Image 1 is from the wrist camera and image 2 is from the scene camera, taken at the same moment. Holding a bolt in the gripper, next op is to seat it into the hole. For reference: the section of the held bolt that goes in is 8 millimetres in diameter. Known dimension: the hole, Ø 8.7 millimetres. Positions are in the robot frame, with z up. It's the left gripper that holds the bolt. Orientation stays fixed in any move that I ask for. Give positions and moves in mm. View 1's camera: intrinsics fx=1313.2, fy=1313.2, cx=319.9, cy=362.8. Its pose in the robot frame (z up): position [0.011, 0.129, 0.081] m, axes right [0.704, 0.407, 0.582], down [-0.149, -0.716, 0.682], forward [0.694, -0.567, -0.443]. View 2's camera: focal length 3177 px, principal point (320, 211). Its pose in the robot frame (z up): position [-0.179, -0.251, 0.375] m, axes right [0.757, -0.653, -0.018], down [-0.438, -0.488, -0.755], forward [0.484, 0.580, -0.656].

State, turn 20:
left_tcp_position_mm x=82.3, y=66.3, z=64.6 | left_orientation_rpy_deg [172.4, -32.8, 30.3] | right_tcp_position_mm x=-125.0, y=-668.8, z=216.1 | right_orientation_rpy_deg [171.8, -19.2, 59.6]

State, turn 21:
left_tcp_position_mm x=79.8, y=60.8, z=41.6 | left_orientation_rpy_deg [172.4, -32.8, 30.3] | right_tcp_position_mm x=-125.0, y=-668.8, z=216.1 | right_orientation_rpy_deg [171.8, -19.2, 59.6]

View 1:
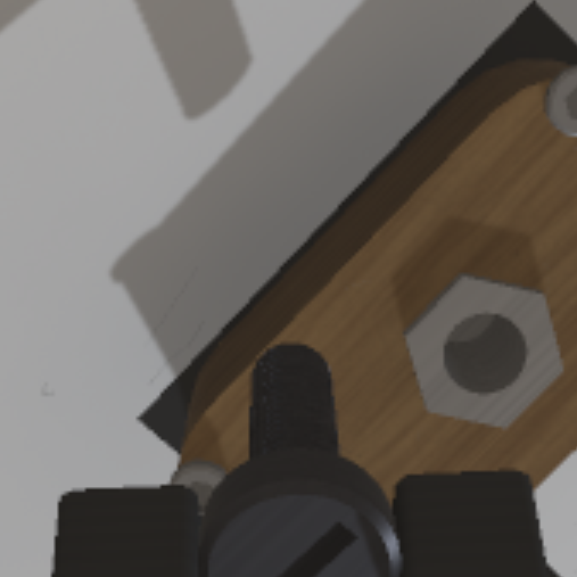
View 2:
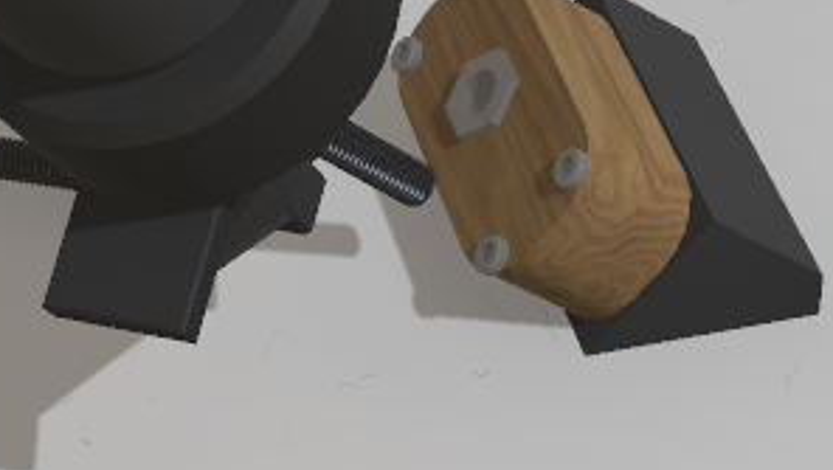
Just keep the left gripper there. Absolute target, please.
x=79.8, y=60.8, z=41.6

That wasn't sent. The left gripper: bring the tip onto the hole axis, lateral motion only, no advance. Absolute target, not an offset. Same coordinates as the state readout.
x=94.3, y=69.0, z=52.6

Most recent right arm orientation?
[171.8, -19.2, 59.6]
